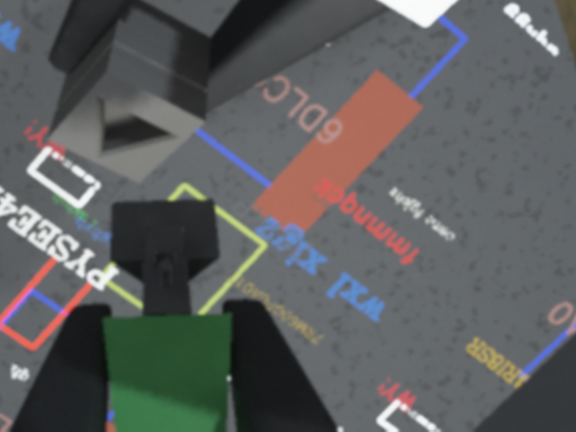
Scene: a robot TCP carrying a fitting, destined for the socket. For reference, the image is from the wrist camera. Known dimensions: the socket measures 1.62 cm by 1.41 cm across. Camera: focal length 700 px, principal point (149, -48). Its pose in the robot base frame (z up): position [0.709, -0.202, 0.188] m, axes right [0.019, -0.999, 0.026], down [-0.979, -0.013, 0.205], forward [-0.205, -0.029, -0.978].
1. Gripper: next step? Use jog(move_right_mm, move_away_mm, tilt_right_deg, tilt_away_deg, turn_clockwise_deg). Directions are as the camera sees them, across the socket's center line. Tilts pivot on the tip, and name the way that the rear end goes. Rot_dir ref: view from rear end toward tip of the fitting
jog(-8.7, 11.3, -8, -4, 33)
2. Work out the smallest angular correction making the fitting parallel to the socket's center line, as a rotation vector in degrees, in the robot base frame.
[-7, 5, -4]
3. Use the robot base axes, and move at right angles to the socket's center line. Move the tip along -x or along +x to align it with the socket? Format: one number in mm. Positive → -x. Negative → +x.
9.2
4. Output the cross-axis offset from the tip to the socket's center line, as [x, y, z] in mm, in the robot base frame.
[-9.2, 9.4, -5.6]
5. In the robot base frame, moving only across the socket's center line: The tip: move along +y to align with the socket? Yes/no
yes
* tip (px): (163, 214)
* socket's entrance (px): (124, 131)
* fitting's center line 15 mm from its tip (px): (167, 316)
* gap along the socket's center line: 23.7 mm
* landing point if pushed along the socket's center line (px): (176, 98)
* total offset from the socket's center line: 14.3 mm
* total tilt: 9°
